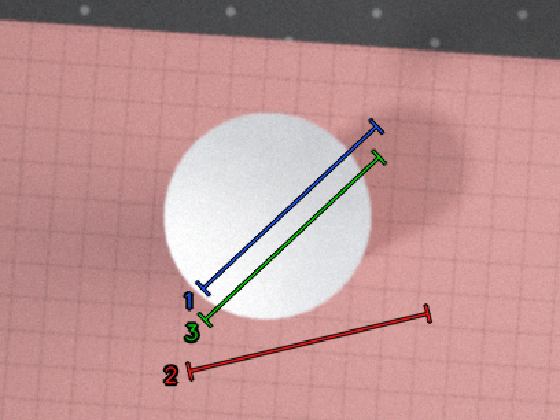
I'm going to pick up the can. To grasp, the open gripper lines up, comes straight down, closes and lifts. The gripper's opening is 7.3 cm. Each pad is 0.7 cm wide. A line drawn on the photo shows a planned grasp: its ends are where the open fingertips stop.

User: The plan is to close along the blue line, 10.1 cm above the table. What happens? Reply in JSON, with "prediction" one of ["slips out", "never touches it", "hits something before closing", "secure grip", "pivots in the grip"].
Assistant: {"prediction": "secure grip"}
